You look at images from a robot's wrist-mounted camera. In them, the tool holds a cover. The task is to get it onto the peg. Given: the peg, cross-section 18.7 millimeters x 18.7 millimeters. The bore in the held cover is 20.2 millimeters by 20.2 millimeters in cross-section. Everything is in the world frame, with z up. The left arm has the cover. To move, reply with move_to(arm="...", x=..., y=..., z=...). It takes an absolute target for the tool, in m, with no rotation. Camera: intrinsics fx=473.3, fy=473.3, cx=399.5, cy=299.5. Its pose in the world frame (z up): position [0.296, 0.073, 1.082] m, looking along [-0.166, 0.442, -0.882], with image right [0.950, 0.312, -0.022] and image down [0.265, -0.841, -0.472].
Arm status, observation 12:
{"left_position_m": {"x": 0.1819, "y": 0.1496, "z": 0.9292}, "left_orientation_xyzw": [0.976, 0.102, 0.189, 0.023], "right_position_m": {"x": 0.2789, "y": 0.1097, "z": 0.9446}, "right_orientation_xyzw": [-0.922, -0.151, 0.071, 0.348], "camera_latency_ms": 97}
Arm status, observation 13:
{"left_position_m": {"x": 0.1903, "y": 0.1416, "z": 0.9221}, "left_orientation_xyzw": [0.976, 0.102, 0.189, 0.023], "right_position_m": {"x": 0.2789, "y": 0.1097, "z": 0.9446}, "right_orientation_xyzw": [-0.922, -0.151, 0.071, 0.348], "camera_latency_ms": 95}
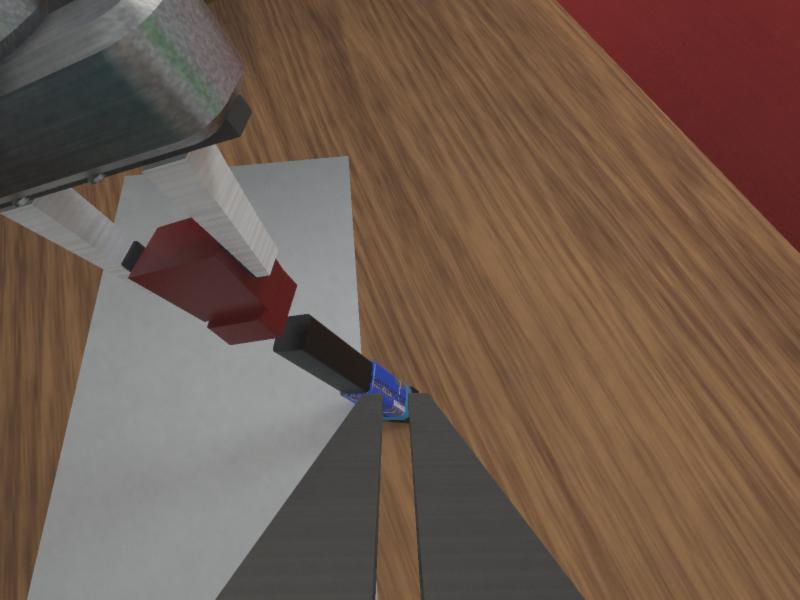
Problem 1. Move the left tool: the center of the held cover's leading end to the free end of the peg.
move_to(arm="left", x=0.1984, y=0.1435, z=0.9033)
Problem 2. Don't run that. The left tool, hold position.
move_to(arm="left", x=0.1903, y=0.1416, z=0.9221)
